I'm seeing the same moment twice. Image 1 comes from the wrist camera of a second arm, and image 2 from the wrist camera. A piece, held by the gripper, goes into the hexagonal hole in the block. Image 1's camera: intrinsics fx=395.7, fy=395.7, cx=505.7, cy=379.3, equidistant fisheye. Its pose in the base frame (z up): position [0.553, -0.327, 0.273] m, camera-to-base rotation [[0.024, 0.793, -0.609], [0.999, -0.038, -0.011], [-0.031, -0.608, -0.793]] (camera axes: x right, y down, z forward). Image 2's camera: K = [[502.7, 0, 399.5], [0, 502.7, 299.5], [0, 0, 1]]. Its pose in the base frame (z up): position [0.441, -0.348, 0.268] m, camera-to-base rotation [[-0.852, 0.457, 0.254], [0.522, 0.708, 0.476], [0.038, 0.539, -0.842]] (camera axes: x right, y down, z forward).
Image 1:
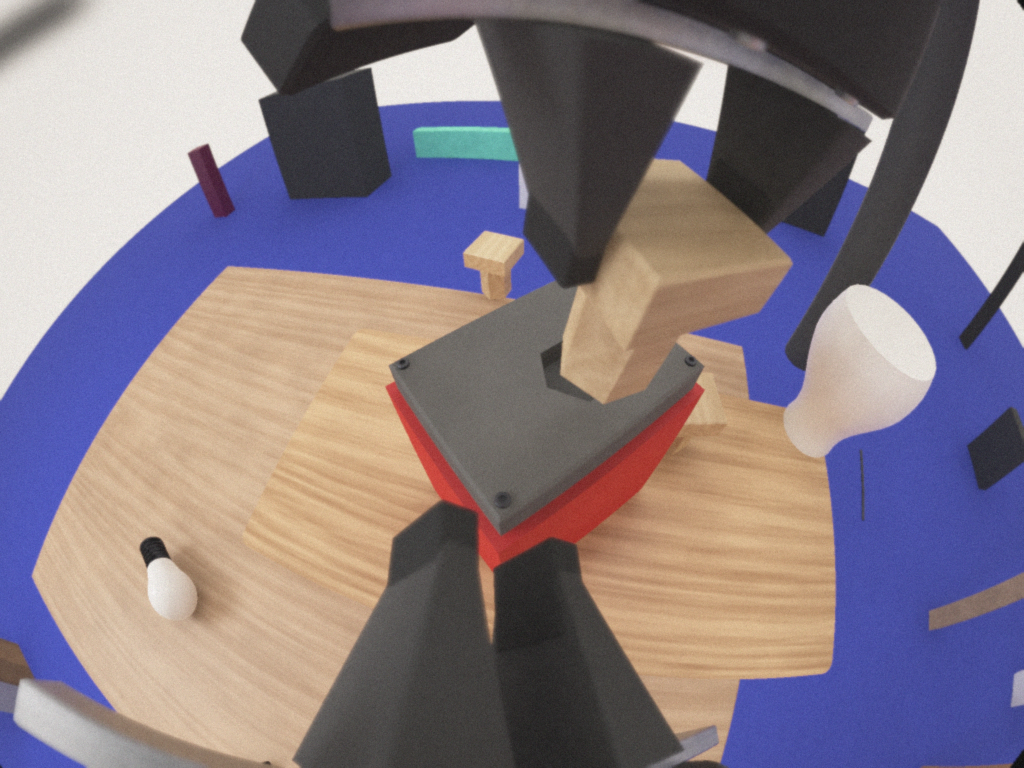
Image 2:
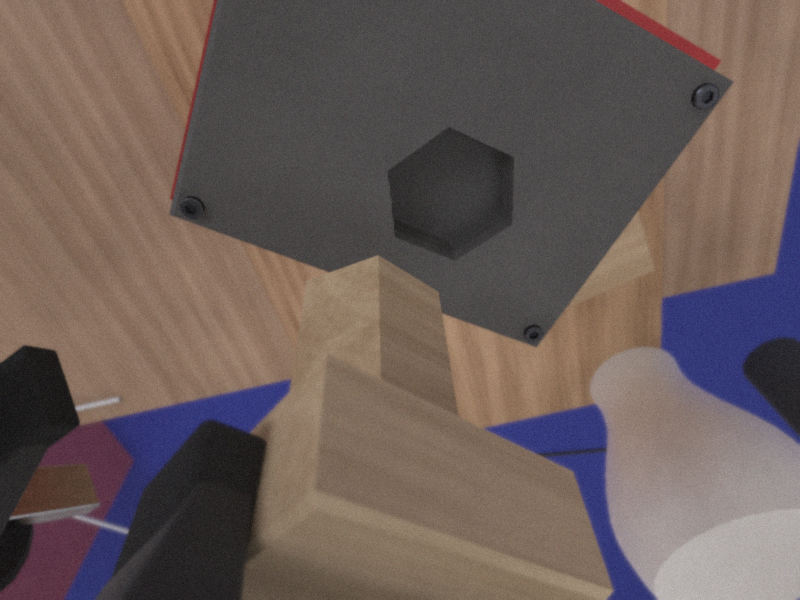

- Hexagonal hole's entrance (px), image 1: [580, 366]

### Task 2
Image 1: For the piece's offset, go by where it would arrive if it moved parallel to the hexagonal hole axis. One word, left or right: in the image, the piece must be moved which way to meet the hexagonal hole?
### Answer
left

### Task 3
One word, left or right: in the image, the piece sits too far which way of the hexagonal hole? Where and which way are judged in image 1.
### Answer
right

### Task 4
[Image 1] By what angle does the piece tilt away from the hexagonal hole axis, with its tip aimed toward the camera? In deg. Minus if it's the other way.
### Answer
-1
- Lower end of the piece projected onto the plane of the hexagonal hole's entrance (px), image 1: [589, 417]
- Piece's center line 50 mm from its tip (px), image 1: [659, 236]

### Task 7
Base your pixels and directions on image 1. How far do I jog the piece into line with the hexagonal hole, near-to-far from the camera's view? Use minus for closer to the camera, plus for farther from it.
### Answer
+23.7 mm

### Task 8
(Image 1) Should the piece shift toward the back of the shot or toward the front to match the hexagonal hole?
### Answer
Toward the back
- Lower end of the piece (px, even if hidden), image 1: [602, 364]

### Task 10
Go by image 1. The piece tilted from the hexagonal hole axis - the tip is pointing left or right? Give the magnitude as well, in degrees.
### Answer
Left, 8 deg

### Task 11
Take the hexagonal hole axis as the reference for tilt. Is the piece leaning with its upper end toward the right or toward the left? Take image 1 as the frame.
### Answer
Its upper end is leaning toward the right.

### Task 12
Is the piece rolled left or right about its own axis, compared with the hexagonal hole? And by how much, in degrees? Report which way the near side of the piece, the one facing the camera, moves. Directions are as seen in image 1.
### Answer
Left, 14 deg

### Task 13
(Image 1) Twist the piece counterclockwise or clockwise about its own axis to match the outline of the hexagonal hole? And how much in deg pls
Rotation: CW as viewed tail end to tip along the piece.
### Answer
Counterclockwise, 14 deg
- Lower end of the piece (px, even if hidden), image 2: [369, 310]
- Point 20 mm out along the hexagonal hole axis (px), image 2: [463, 231]
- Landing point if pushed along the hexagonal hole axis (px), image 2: [371, 245]
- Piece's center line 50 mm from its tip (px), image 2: [369, 544]
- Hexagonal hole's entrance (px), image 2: [452, 198]
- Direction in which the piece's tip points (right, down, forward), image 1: [-0.09, 0.56, 0.83]

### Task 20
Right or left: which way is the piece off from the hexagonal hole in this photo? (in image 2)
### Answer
It's off to the left.

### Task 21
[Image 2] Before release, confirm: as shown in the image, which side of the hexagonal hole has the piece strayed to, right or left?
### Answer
Left
